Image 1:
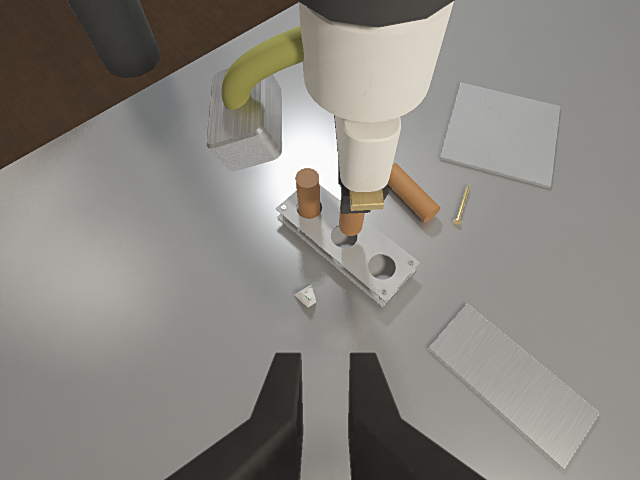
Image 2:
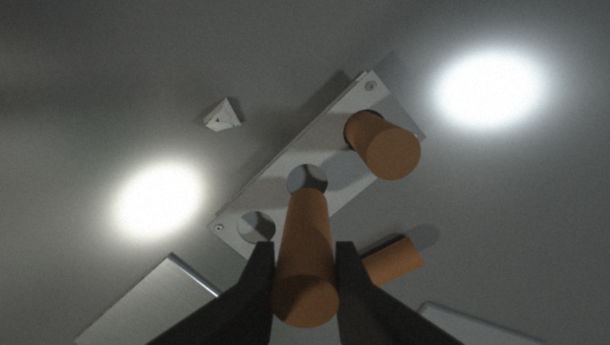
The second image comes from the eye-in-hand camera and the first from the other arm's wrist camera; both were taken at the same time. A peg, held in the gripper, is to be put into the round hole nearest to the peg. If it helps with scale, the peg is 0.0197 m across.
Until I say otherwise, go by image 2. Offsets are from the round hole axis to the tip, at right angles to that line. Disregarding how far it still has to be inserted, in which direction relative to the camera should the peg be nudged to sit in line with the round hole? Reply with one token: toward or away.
toward
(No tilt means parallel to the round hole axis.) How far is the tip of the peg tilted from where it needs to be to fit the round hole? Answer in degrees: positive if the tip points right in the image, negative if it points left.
+1.6°
